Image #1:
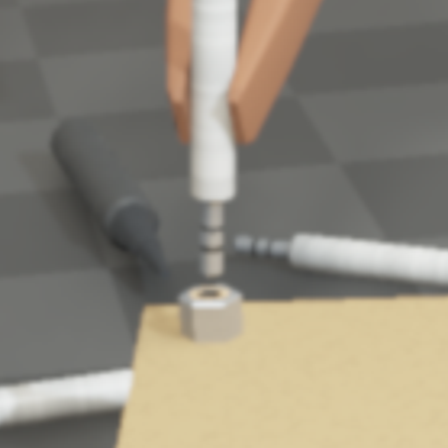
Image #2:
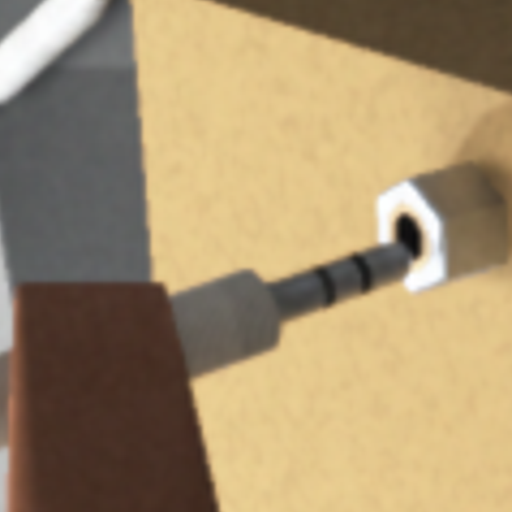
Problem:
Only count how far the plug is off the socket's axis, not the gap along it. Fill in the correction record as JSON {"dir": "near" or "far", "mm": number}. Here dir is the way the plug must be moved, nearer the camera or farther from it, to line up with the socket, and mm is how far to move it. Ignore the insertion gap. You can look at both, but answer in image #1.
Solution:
{"dir": "near", "mm": 2.7}
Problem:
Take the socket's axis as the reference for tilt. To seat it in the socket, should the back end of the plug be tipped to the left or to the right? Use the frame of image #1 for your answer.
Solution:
left
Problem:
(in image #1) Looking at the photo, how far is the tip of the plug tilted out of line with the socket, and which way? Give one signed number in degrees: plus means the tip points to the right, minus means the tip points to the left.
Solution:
-4°
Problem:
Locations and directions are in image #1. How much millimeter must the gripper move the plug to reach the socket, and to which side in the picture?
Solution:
0.6 mm to the left
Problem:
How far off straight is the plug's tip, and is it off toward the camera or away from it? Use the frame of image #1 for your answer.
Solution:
3°, away from the camera
